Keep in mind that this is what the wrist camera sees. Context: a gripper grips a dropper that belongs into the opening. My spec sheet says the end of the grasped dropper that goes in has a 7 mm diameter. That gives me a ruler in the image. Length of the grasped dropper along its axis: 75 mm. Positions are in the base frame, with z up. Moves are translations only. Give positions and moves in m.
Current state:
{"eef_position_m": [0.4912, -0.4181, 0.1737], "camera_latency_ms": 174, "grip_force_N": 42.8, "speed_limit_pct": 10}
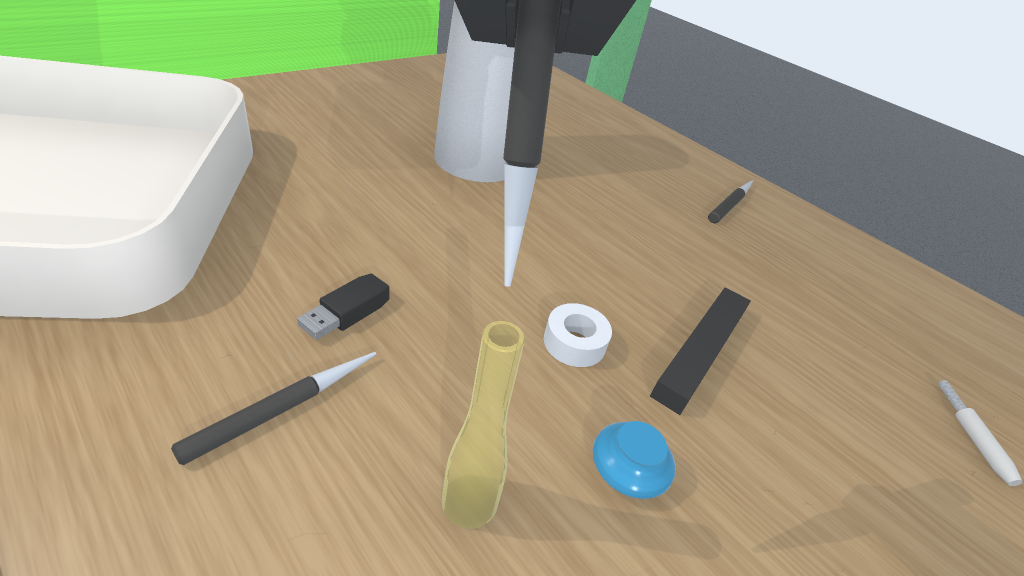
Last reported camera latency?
174 ms

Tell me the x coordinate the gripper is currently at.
0.4912
